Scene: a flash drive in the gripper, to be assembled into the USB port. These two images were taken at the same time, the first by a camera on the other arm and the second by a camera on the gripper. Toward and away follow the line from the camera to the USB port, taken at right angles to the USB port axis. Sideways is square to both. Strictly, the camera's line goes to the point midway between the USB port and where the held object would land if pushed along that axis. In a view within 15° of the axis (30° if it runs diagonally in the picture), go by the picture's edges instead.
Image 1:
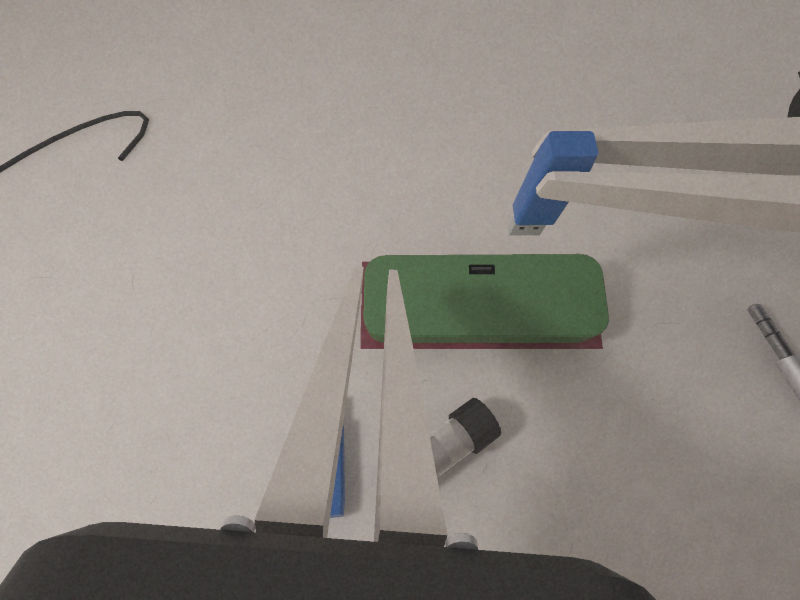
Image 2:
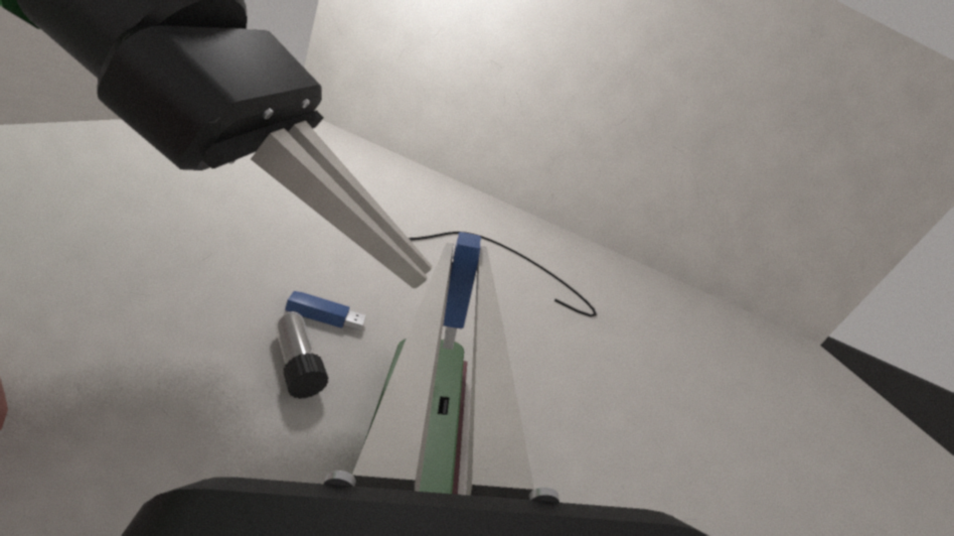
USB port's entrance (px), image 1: [481, 269]
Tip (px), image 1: [523, 230]
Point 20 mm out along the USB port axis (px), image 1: [489, 254]
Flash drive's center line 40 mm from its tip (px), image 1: [561, 164]
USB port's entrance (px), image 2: [443, 405]
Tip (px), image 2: [448, 340]
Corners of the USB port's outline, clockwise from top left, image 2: [439, 396], [449, 397], [447, 415], [437, 414]
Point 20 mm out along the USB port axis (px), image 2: [446, 374]
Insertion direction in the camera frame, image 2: [-0.10, 0.90, 0.42]
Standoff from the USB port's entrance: 45.8 mm
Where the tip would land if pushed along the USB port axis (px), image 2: [442, 417]
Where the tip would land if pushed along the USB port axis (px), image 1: [499, 269]
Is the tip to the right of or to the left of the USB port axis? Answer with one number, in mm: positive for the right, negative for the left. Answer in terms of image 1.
7.1
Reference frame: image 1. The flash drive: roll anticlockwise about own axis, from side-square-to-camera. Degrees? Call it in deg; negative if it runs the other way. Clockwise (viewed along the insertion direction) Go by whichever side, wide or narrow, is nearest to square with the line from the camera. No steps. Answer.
32
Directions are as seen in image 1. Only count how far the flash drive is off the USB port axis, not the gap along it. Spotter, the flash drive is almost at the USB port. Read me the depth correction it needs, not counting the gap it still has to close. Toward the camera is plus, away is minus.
+4.4 mm
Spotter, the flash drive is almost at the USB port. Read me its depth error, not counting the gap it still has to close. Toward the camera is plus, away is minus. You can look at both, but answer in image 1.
-4.4 mm
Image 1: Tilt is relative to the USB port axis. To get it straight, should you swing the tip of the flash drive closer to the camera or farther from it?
farther
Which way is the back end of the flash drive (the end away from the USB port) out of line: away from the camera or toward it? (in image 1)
Away from the camera
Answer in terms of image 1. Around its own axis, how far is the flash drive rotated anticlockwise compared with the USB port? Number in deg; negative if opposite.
1
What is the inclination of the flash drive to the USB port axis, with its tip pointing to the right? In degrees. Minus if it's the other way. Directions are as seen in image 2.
-5
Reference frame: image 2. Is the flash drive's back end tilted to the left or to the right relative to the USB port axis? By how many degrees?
Right, 5°
